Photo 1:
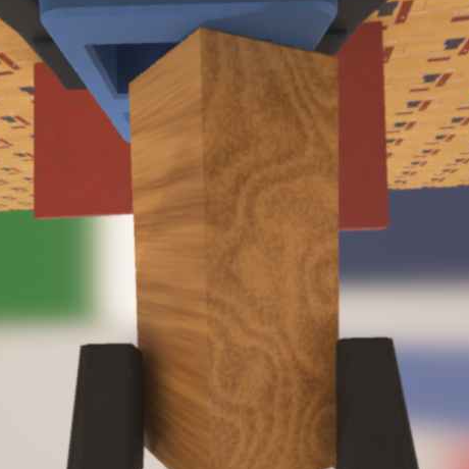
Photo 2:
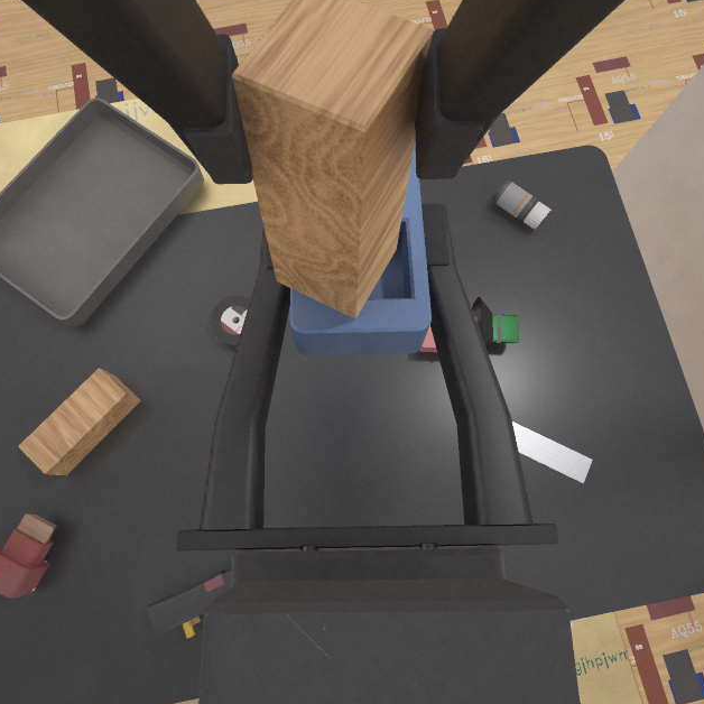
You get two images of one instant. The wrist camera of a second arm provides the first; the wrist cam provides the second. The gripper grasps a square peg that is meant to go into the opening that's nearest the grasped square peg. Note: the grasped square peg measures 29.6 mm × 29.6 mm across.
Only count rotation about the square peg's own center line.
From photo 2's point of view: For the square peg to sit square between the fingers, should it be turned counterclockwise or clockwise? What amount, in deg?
counterclockwise, 29 degrees
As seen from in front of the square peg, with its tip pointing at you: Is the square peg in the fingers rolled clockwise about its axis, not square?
no
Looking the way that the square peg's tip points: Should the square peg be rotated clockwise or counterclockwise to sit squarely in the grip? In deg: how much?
counterclockwise, 29 degrees
